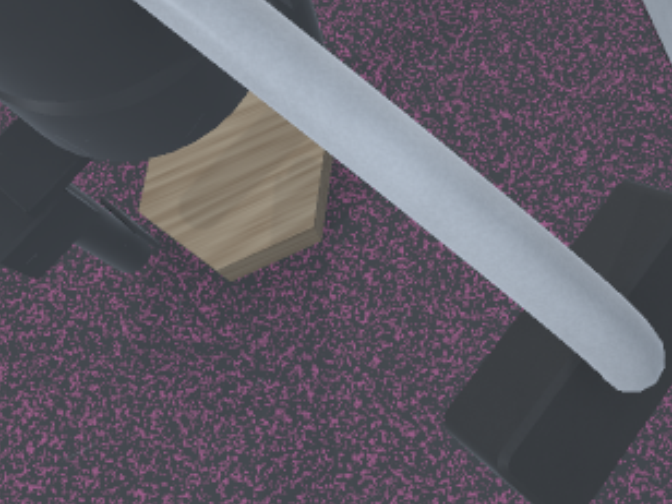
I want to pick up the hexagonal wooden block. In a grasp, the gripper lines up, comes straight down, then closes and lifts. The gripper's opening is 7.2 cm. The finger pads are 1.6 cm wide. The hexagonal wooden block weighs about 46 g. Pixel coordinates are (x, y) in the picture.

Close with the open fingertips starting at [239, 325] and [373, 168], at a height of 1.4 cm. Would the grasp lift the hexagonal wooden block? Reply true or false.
false
